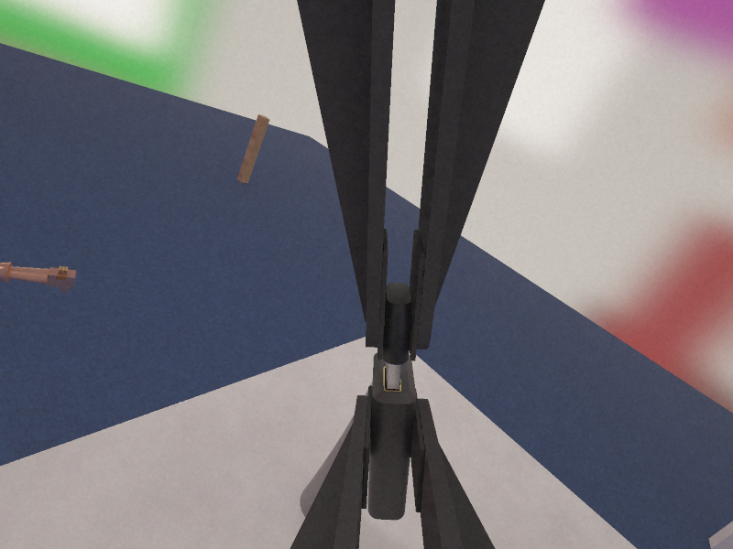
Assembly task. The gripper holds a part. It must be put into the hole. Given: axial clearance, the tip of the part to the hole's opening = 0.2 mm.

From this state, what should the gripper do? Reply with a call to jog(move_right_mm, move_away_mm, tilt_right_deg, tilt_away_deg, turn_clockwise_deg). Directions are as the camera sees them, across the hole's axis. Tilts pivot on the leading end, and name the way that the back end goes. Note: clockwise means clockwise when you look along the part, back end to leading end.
jog(-0.2, 0.0, 0, 0, 0)
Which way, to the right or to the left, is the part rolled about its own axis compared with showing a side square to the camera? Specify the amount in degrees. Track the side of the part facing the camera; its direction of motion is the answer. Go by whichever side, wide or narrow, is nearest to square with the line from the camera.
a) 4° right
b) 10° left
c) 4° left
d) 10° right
a
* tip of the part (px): [392, 378]
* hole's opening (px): [392, 378]
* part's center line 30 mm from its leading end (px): [397, 301]
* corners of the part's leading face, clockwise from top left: [385, 367], [398, 367], [399, 389], [386, 389]
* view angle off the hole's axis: 52°
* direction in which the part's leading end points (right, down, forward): [-0.03, 0.92, 0.40]
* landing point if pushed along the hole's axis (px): [392, 378]
